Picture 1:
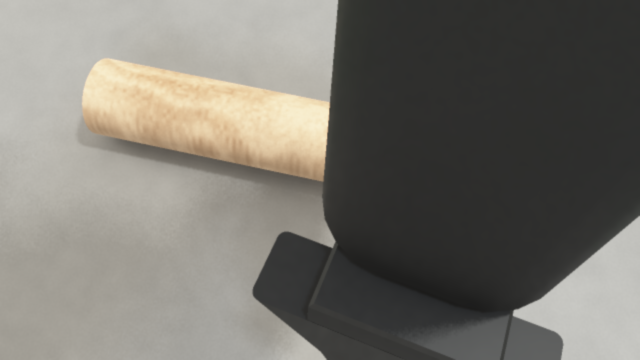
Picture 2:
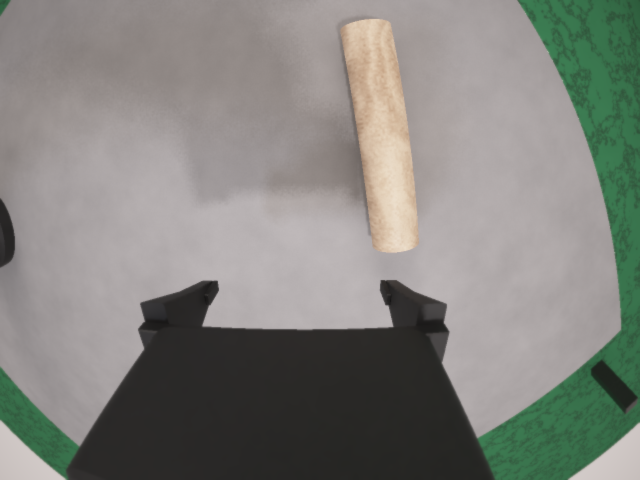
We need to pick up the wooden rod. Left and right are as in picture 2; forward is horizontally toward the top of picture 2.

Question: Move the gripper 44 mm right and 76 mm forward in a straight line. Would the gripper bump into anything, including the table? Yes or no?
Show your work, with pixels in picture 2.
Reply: Path of the gripper's tip: (298, 286) to (397, 124)
Height above the table: 92 mm to 92 mm
Nothing is in the way.
Answer: No
